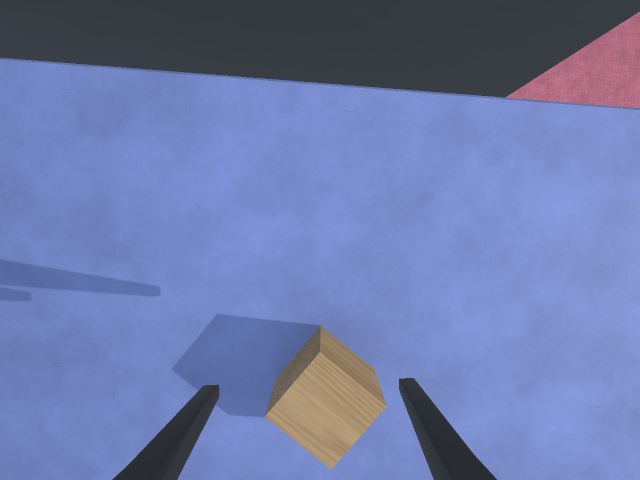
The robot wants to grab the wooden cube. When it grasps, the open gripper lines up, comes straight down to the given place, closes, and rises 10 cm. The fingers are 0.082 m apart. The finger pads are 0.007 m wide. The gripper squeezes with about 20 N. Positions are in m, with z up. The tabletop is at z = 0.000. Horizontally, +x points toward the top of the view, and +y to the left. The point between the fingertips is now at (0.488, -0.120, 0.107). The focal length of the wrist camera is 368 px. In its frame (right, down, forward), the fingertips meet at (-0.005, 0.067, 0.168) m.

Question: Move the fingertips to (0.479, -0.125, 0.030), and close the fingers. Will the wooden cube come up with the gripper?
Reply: No.

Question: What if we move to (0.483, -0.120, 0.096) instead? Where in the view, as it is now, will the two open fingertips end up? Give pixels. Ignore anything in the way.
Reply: (226, 388) and (394, 382)

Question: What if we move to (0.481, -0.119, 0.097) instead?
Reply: (222, 393) and (391, 387)
